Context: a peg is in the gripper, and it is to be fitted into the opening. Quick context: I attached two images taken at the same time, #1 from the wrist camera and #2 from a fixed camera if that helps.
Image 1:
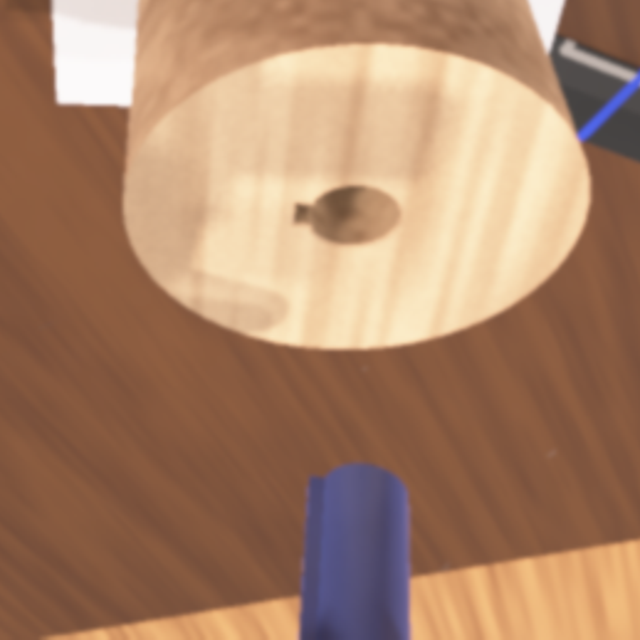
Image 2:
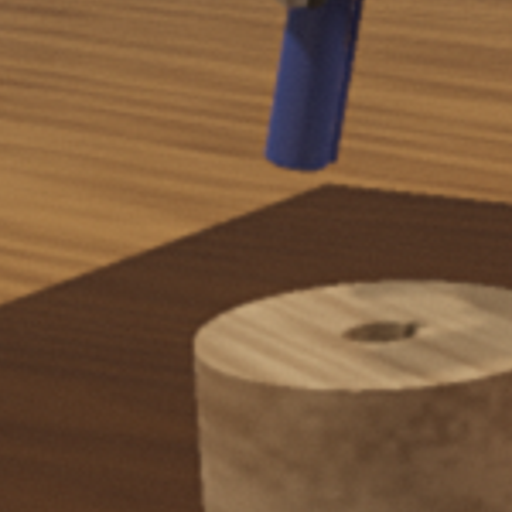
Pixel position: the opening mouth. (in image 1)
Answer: (353, 217)
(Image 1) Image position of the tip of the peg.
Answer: (364, 489)
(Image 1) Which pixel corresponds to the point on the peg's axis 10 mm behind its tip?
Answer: (363, 599)
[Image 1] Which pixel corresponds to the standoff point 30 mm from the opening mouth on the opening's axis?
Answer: (398, 558)
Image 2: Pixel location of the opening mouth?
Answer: (379, 331)
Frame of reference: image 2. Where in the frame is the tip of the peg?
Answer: (295, 162)
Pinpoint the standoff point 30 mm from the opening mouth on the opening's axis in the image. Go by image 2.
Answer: (366, 68)
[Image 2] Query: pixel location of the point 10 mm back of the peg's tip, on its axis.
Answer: (309, 80)
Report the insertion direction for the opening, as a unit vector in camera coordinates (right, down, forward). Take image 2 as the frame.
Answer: [0.05, 0.98, 0.21]
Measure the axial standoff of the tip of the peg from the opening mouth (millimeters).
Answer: 16.9
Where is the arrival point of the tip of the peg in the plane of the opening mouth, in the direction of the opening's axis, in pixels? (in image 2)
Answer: (303, 302)
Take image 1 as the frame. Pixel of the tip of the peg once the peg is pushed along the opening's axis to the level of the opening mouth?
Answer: (345, 321)
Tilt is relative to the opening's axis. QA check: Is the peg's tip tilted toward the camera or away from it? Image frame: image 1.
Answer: The tip is tilted 11.1° away from the camera.
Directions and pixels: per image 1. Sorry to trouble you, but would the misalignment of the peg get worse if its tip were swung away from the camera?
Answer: Yes
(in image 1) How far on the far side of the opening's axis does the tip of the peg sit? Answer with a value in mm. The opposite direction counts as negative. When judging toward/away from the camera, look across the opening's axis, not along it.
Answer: +16.0
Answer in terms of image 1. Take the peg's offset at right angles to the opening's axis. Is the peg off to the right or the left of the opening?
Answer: It's off to the left.
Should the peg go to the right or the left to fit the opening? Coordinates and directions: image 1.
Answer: It should go to the right.
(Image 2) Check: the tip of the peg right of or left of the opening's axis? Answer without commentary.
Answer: Left
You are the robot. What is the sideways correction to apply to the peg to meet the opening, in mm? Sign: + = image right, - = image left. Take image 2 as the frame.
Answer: +8.5 mm
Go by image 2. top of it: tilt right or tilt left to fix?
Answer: left
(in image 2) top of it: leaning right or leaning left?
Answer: right
